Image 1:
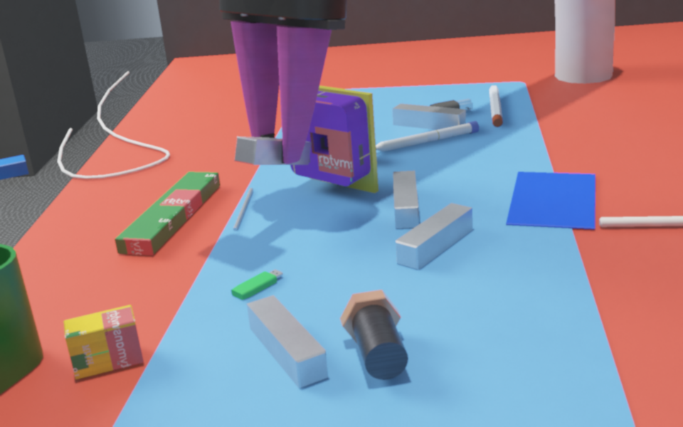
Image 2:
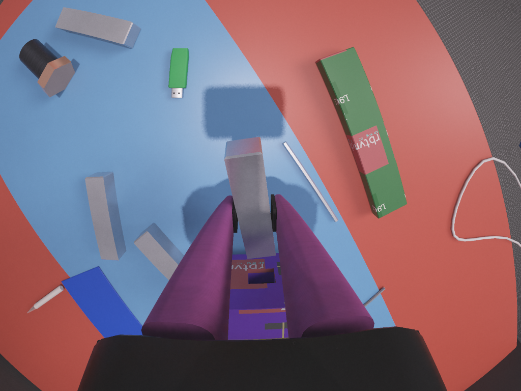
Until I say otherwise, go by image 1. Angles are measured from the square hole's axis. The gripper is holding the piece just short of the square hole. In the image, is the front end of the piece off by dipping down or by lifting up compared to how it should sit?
down
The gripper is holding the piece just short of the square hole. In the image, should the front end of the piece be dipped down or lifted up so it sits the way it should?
up
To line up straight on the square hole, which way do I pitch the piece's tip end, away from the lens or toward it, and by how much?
Toward the lens, 16°
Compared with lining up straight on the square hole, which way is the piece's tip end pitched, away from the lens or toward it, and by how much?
Away from the lens, 16°
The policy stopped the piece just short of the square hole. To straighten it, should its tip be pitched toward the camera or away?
Its tip should be pitched toward the camera.
